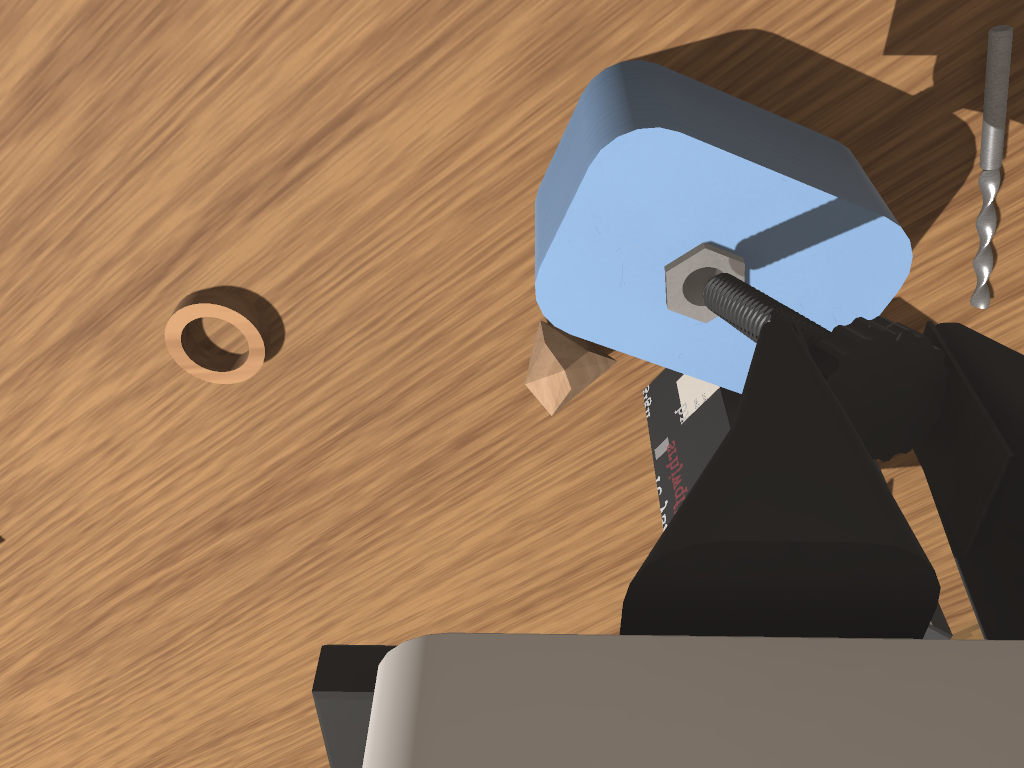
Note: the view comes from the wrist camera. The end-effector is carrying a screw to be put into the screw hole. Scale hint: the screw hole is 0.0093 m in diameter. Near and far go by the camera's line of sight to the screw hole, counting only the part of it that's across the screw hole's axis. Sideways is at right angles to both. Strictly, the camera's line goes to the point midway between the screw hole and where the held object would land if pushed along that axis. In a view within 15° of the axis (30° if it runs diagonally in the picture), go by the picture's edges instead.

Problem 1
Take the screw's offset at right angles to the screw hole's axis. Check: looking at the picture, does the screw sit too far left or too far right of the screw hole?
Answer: Too far right

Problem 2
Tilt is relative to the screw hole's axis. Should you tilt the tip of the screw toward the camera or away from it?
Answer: toward

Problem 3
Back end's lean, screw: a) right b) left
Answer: a

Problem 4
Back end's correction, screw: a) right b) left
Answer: b

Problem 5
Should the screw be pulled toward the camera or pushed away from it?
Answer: pushed
